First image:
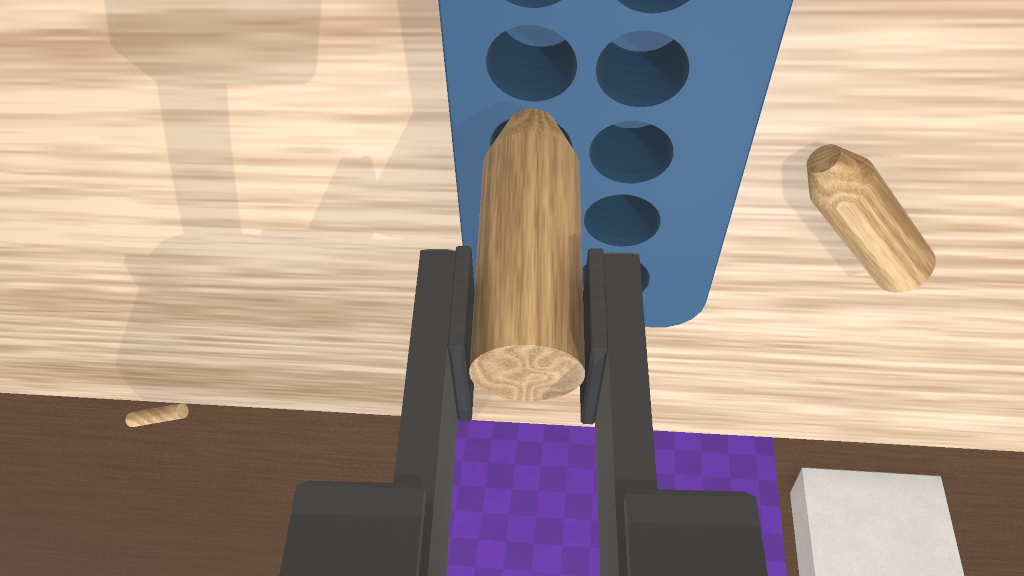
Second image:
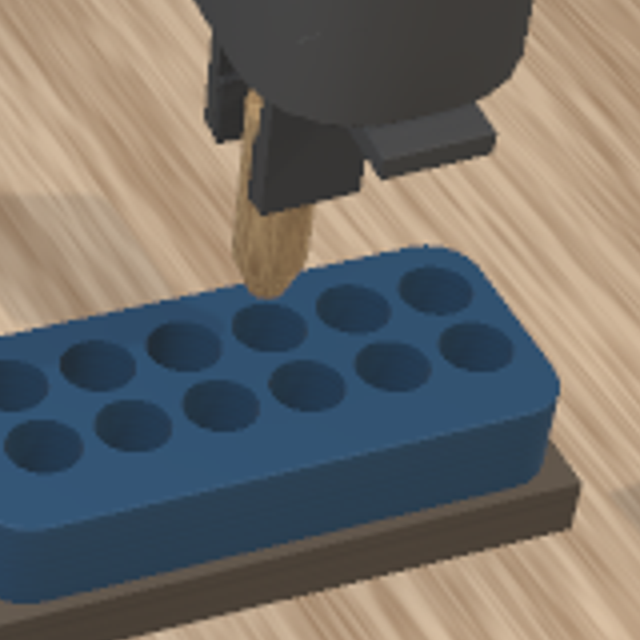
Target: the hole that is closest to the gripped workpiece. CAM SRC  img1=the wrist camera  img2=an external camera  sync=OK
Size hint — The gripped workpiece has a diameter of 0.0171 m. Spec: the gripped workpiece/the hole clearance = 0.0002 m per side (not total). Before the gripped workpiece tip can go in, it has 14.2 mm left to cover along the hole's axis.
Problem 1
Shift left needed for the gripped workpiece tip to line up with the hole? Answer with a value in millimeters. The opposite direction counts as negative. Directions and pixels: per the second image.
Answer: -2.0
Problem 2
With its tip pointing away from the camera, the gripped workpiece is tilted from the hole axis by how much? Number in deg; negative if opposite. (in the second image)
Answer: 5.2
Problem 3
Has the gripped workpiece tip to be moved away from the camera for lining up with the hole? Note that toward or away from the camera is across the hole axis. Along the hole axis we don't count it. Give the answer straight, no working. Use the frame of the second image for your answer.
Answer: Yes
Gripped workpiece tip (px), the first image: (532, 126)
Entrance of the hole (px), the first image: (531, 64)
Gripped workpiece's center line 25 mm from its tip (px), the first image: (529, 233)
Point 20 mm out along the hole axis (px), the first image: (521, 135)
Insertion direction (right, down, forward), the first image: [0.10, -0.79, 0.61]
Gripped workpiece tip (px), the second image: (266, 285)
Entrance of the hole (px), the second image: (269, 327)
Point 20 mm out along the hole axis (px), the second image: (278, 257)
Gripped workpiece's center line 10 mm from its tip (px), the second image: (269, 252)
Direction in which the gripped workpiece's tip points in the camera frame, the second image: [-0.01, 0.58, 0.81]
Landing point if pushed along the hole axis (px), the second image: (259, 334)
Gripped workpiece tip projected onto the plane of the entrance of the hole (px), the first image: (538, 78)
